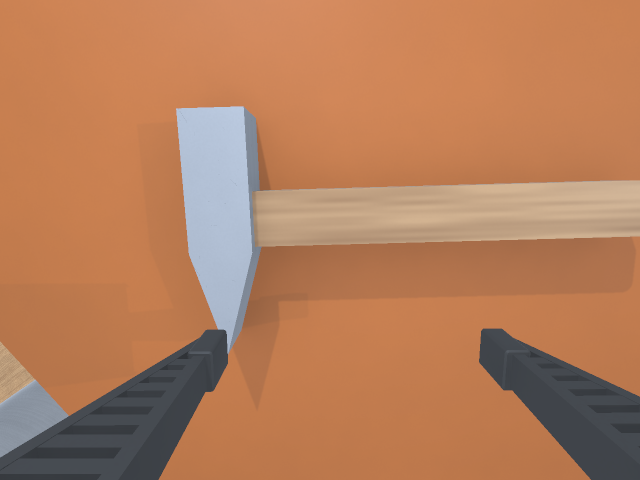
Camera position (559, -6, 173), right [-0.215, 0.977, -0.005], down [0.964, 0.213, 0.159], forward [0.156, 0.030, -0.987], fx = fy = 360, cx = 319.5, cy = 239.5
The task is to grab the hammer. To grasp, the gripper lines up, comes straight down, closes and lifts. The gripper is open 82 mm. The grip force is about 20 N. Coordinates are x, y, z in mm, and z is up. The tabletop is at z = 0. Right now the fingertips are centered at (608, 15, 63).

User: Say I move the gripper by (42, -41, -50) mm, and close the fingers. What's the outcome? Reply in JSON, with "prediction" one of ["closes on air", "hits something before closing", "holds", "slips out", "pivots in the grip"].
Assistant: {"prediction": "closes on air"}
